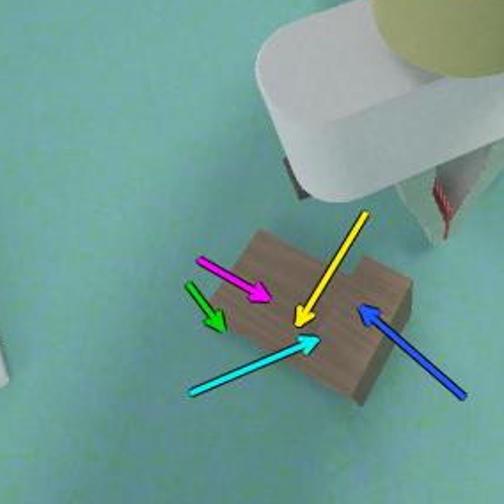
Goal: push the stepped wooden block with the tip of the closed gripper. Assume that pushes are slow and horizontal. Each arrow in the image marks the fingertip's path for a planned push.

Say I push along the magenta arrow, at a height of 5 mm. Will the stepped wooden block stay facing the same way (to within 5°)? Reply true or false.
true
